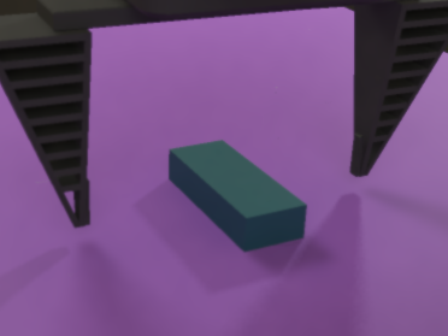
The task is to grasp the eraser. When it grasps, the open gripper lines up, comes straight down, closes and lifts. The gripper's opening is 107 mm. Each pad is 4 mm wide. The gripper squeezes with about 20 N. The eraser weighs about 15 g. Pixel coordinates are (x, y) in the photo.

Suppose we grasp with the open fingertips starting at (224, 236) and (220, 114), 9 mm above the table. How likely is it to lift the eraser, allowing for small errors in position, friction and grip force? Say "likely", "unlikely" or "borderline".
borderline
